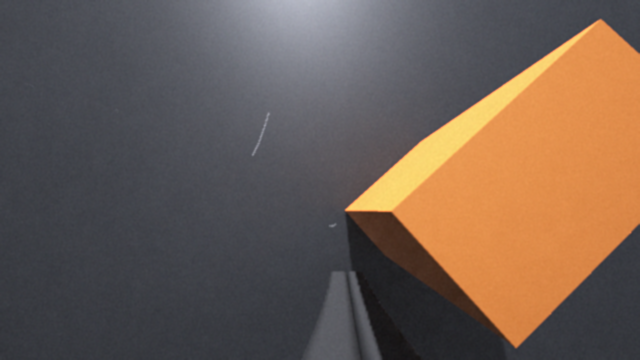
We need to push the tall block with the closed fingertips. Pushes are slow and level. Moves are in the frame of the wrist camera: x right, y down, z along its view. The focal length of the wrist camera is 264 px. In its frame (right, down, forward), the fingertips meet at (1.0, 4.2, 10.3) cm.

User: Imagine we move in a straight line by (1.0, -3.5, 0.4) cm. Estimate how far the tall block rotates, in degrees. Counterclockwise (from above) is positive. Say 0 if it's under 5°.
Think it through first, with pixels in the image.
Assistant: The push goes from (346, 287) to (370, 196).
In the image, it goes mostly up.
The center of mass is at (443, 190). Projected to the push's height, it's at (410, 195).
The push's line passes left of the center of mass.
Pushing up, left of the center of mass, turns it clockwise.
Answer: -14
